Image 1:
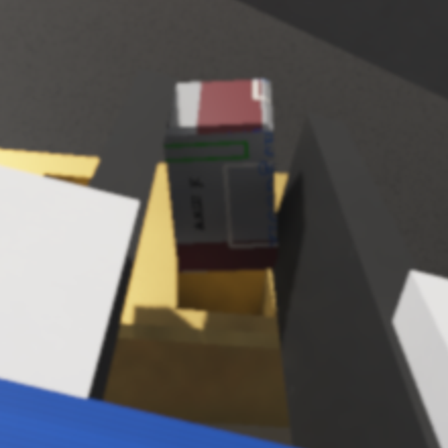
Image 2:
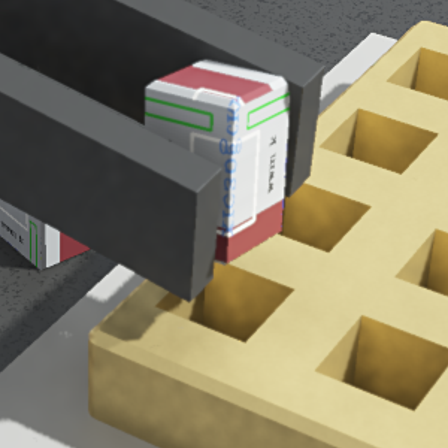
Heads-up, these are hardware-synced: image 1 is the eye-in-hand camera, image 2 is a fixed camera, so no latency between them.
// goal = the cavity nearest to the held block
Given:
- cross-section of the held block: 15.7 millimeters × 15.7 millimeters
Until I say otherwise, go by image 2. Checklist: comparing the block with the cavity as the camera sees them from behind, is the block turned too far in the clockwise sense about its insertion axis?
Yes

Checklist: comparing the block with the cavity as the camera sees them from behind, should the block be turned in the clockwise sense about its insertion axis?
No

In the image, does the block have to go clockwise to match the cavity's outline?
No.

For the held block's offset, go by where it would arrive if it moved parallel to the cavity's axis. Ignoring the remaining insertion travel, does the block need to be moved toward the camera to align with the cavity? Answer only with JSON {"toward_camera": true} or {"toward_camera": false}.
{"toward_camera": true}

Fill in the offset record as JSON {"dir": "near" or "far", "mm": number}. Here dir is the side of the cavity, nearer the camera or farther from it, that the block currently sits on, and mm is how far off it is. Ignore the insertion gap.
{"dir": "far", "mm": 1.9}

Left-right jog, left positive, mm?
-2.7 mm

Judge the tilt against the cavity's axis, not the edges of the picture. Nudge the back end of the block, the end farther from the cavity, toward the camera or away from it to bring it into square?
Toward the camera
